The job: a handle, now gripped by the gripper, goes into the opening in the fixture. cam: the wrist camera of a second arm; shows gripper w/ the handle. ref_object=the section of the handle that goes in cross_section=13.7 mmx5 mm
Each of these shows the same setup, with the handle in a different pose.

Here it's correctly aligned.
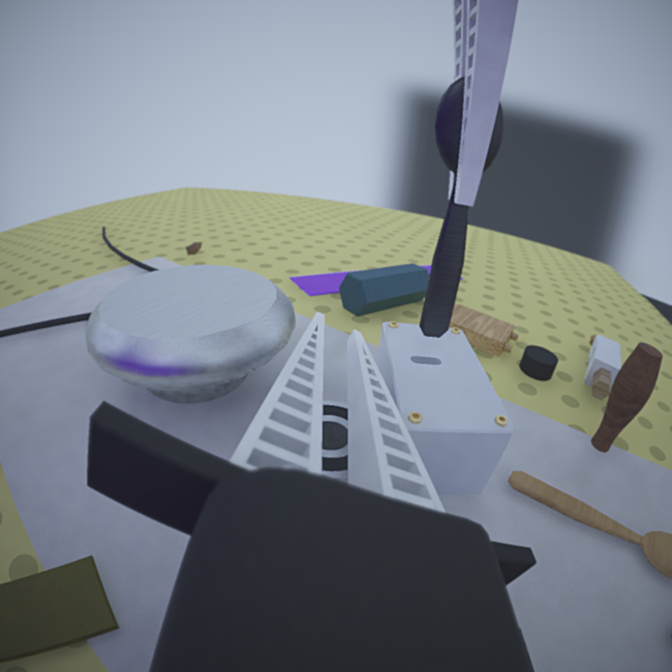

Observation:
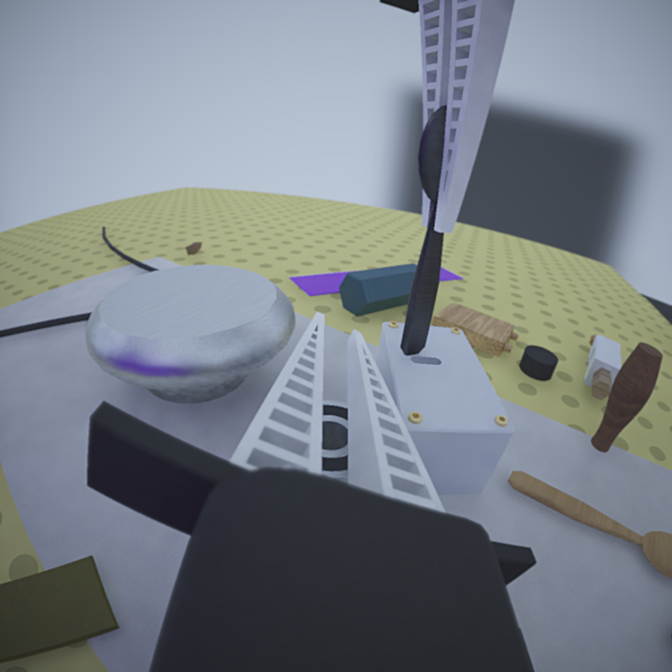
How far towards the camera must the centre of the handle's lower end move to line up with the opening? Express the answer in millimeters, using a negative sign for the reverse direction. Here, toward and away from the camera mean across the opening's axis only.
+3

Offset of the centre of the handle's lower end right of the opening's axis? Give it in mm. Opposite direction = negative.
-7

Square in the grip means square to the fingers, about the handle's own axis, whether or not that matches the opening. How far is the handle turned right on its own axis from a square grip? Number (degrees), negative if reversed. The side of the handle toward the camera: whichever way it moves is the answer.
0
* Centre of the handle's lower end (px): x=411, y=353
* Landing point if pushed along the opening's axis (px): x=411, y=353
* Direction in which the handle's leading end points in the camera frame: [-0.09, 0.87, 0.48]
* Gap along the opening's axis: 0 mm
